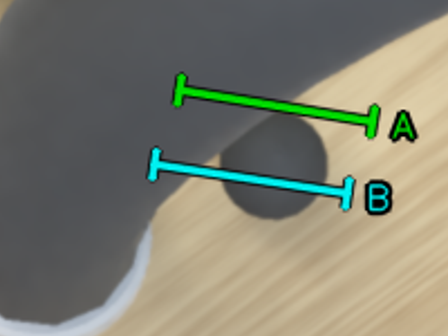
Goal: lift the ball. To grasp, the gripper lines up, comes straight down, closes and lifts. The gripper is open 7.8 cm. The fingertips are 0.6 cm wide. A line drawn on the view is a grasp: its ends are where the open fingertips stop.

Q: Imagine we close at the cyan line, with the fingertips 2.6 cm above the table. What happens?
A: It's held firmly, and lifts cleanly.
